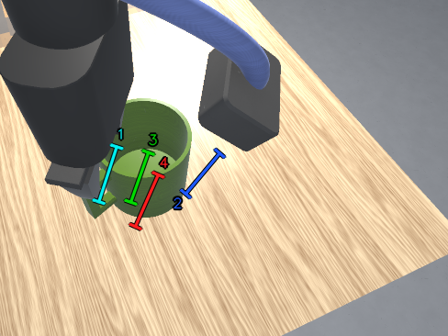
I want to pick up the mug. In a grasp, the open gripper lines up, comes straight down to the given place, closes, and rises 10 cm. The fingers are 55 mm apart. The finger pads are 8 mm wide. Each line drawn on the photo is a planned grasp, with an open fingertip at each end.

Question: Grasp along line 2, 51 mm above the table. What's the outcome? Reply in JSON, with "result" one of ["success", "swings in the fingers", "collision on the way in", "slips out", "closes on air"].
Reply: {"result": "closes on air"}
